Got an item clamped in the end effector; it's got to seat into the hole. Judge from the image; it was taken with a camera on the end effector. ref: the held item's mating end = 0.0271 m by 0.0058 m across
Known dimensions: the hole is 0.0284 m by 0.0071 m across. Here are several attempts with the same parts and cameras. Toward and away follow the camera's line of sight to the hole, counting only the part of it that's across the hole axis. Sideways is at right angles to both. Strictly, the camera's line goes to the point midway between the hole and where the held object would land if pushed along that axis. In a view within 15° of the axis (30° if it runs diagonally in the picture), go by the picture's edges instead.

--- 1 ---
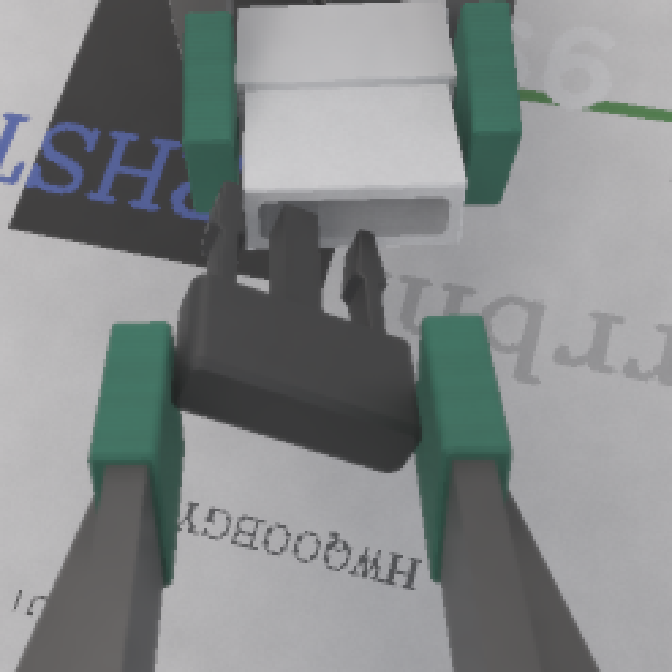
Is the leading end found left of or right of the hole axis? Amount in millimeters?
left, 9.0 mm

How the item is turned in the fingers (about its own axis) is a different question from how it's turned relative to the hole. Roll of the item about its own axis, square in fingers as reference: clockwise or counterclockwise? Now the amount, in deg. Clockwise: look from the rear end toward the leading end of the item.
clockwise, 24°

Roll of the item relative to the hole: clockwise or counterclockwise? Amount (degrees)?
clockwise, 24°

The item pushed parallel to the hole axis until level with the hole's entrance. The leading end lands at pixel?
(293, 218)

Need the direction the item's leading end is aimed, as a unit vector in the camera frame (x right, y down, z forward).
[0.02, -0.65, 0.76]

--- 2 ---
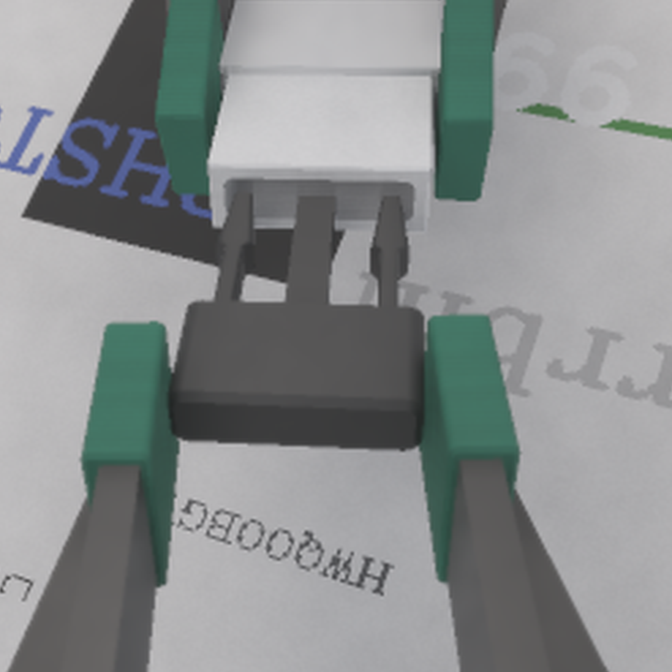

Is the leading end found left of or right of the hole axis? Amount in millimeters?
0.0 mm

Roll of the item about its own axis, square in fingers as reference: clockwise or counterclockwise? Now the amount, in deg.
0°

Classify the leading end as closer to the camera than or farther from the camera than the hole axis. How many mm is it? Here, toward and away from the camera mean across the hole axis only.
0.0 mm

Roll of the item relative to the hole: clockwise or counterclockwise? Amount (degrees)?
0°

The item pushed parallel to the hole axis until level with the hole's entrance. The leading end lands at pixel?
(318, 200)

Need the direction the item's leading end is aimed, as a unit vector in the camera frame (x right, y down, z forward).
[0.11, -0.70, 0.71]

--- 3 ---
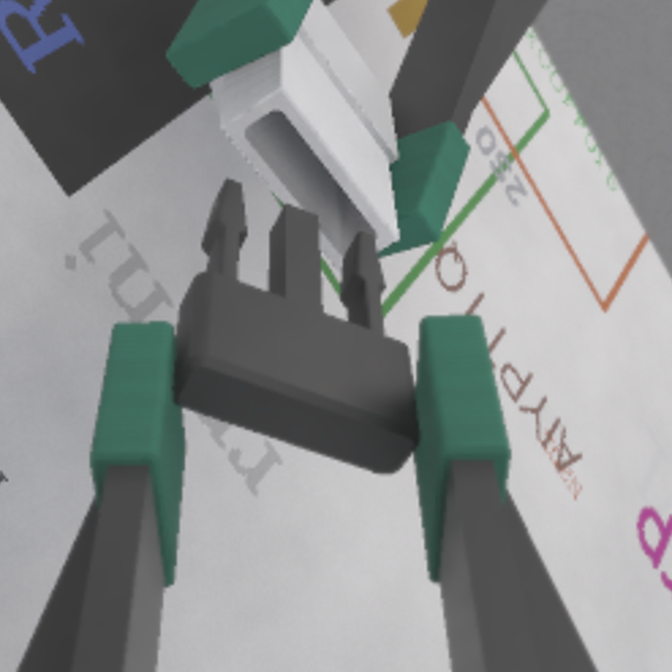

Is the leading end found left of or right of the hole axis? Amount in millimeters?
left, 3.1 mm

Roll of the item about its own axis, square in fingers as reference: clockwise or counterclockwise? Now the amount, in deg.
clockwise, 26°

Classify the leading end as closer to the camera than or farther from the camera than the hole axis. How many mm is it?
farther, 0.3 mm

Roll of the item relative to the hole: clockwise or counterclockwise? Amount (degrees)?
counterclockwise, 30°

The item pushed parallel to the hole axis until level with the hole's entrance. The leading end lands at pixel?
(292, 188)

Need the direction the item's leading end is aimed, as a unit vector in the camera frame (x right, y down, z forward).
[0.02, -0.65, 0.76]

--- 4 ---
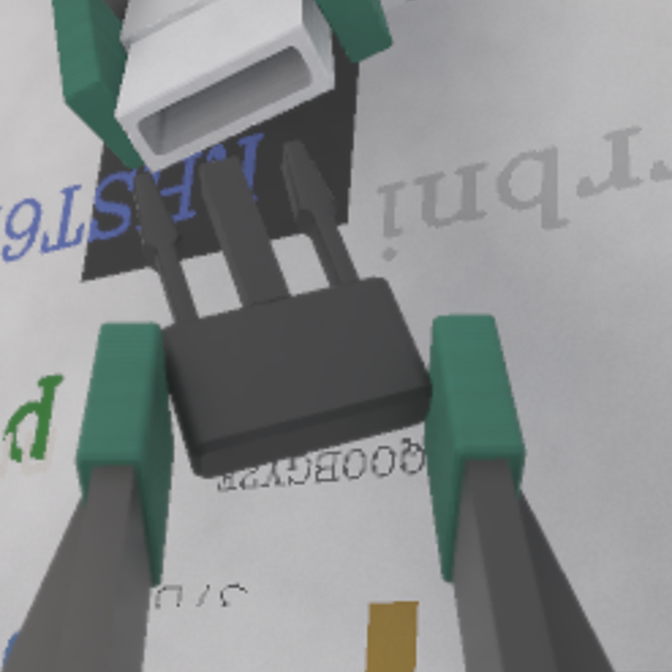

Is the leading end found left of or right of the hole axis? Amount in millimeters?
0.0 mm

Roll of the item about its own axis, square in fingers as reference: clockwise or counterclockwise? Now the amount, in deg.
clockwise, 3°

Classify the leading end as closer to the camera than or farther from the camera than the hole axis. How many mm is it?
0.0 mm

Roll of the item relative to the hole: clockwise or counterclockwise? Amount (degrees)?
clockwise, 25°

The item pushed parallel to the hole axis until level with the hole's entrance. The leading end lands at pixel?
(223, 102)

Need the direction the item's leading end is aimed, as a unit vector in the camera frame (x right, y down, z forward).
[-0.28, -0.82, 0.49]

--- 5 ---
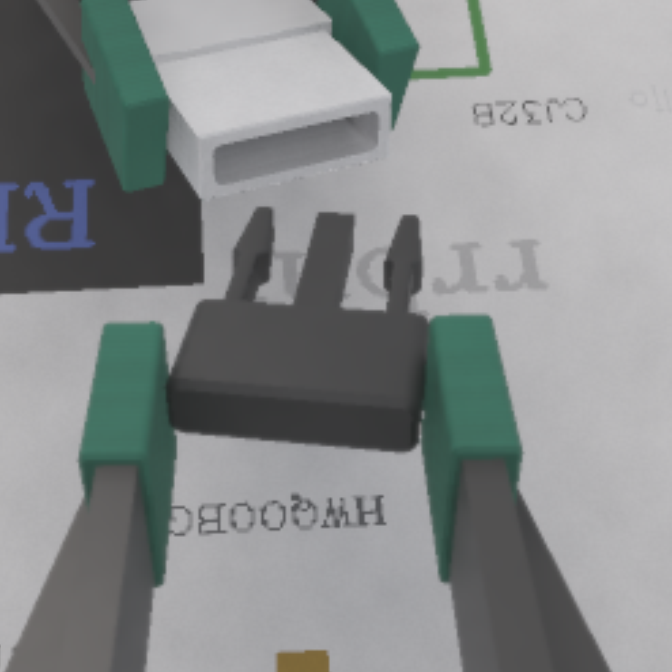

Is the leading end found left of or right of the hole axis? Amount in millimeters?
left, 3.2 mm

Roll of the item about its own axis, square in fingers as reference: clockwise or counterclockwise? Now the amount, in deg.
0°

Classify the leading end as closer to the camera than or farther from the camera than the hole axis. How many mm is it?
farther, 2.4 mm

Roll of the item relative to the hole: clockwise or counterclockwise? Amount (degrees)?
0°

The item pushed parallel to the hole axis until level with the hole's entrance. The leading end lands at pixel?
(290, 171)

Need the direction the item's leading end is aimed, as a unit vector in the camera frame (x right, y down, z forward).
[0.18, -0.63, 0.76]

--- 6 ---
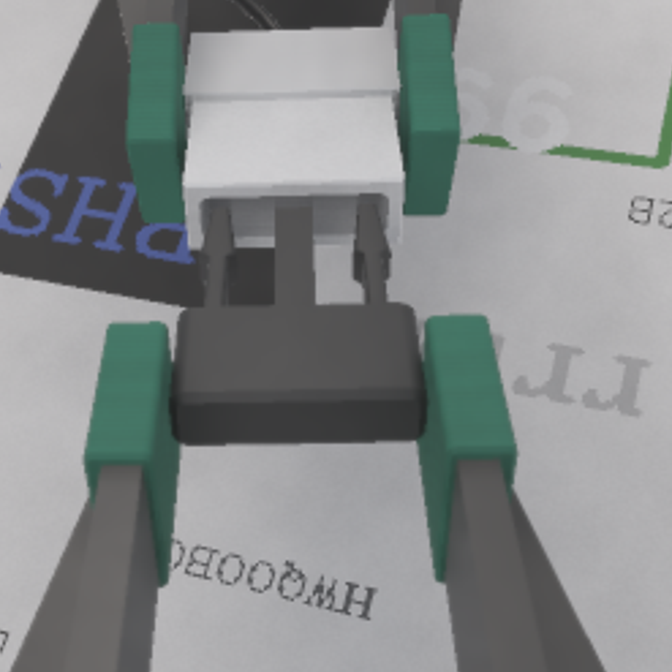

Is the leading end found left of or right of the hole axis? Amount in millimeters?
0.0 mm

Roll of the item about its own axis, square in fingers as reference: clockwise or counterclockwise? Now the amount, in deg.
0°

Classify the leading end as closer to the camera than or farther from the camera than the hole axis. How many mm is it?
0.0 mm

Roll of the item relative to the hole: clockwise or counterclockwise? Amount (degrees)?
0°

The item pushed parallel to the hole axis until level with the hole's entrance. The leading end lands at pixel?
(293, 216)

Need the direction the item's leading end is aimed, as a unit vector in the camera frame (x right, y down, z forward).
[0.02, -0.65, 0.76]

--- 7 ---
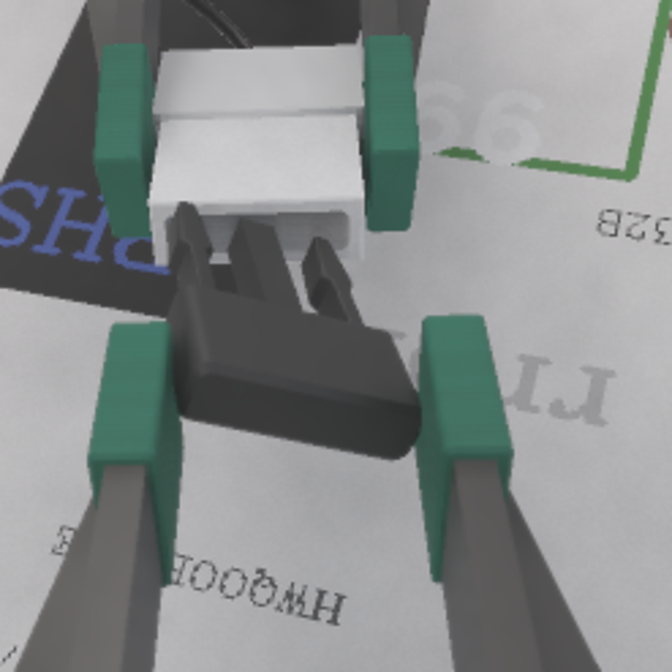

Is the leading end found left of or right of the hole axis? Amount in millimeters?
left, 1.2 mm

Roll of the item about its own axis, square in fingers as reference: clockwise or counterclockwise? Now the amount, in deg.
clockwise, 23°

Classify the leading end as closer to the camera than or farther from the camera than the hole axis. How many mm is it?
closer, 2.0 mm

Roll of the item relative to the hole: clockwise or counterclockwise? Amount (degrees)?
clockwise, 23°

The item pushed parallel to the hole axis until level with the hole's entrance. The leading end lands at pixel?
(250, 221)

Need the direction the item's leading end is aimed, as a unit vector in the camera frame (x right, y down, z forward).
[-0.15, -0.60, 0.79]

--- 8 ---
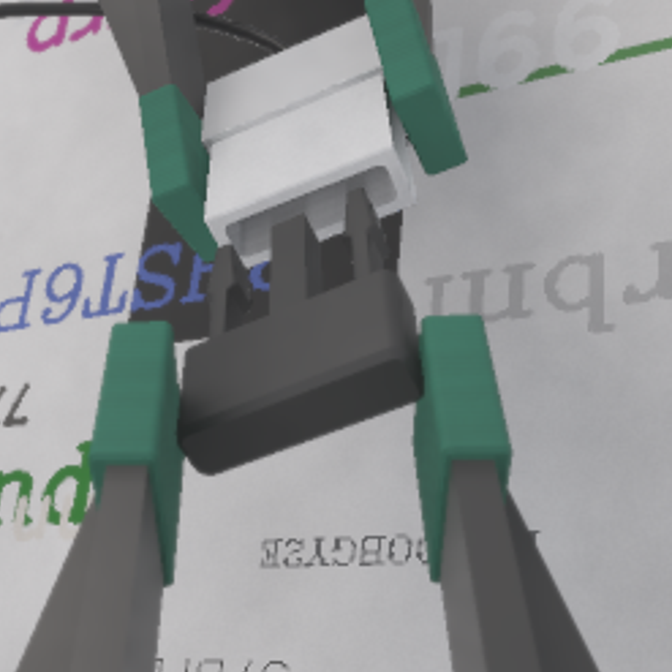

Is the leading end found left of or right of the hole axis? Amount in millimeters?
left, 2.3 mm

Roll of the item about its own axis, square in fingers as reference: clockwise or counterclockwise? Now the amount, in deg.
counterclockwise, 24°

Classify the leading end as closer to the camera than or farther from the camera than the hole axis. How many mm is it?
closer, 4.6 mm

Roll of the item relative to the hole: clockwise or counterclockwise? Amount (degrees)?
counterclockwise, 2°

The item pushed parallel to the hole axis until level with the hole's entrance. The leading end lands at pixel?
(295, 188)

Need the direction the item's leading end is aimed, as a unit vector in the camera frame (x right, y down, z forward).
[0.03, -0.61, 0.79]
